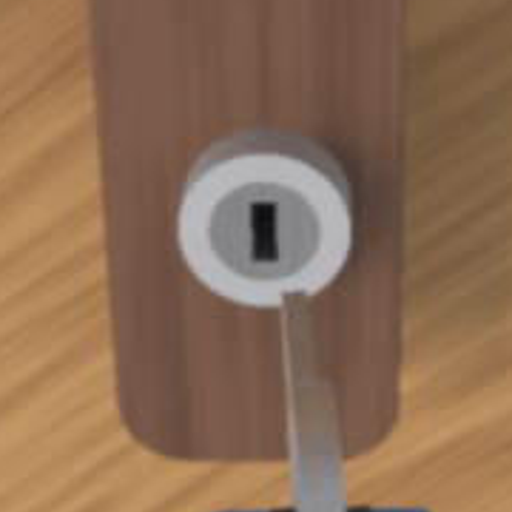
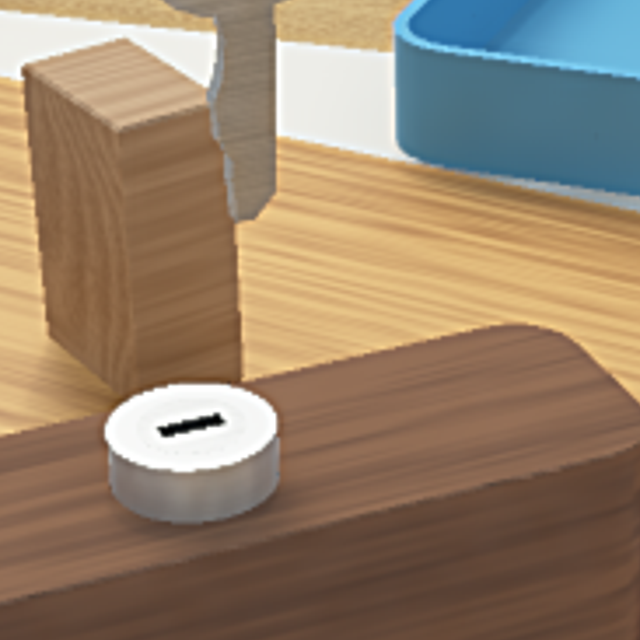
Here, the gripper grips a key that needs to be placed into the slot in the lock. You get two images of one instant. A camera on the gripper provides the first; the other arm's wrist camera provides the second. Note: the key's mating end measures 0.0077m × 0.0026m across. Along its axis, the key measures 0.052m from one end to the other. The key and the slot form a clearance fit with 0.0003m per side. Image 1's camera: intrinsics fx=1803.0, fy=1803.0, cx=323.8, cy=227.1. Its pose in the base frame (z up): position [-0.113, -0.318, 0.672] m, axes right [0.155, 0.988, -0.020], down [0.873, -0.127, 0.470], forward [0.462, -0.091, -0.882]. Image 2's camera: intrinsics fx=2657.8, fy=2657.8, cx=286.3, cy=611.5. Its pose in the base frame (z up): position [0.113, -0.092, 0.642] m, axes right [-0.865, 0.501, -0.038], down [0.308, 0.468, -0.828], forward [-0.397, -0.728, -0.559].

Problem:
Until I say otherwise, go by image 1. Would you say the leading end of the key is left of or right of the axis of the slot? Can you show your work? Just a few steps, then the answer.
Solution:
Tip at [293, 308], slot at [264, 231]
Gap along the axis ≈ 28.9 mm
Pushed straight in, it lands at [301, 185]
Its miss has a component of 33.3 px right
Scale that way ≈ 8.29 px/mm
Offset = 33.3 / 8.29 = 4.0 mm
Answer: right
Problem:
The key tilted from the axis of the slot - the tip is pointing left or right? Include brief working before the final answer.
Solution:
Tip at [293, 308]
30 mm back along its center line: [311, 475]
If it were straight, that would be at [281, 476]
The difference has a component of 29.4 px right
At about 10.99 px/mm, that's 29.4 / 10.99 = 2.7 mm
Its rear end leans asin(2.7 / 30) = 5° that way, so its tip points left
Answer: left
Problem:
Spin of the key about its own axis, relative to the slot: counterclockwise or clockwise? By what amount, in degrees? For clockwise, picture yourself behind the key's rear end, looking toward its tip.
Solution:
counterclockwise, 1 degree
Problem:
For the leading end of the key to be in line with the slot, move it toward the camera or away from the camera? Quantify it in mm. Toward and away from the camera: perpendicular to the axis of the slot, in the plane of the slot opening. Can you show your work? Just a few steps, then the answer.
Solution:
Image 1: tip at [293, 308], slot at [264, 231]
Image 2: tip at [241, 216], slot at [191, 425]
Let g be the gap along the axis, d the offset away from image 1's camera, and s the offset to the right in image 1
s ≈ 4.0 mm
In image 1 it looks 7.7 mm out along the axis: 0.47 g + 0.88 d - 0.02 s = 7.7
In image 2 it looks 23.8 mm out along the axis: 0.87 g - 0.11 d - 0.49 s = 23.8
Solving: g = 28.8 mm, d = -6.5 mm
Answer: away, 6.5 mm
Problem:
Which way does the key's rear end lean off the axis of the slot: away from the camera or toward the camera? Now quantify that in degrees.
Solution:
toward, 1 degree
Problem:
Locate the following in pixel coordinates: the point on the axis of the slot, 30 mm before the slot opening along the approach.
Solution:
[250, 364]
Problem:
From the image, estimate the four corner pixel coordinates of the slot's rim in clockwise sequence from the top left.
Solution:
[250, 201], [277, 201], [278, 262], [251, 262]
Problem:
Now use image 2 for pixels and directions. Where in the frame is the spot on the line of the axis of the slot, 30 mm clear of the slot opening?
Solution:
[176, 202]
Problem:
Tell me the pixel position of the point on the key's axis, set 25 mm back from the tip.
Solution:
[238, 17]
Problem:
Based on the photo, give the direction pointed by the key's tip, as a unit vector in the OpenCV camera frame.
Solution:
[0.00, 0.78, 0.63]
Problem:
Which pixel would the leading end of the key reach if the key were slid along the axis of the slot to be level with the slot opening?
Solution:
[253, 432]
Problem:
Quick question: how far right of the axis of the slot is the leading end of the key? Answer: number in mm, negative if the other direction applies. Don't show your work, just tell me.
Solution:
7.5
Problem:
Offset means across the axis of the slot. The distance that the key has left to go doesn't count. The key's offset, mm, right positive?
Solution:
7.5 mm
